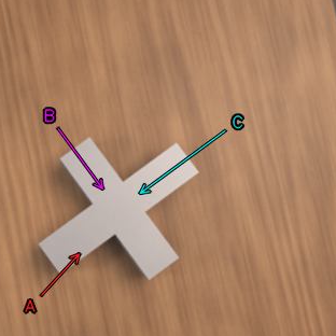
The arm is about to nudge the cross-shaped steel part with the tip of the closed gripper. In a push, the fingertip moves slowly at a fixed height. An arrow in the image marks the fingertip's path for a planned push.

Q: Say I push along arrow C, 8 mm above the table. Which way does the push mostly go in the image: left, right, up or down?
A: left

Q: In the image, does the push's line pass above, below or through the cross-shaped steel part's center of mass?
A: Through it

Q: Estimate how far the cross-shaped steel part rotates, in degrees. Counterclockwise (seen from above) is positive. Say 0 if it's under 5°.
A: 0
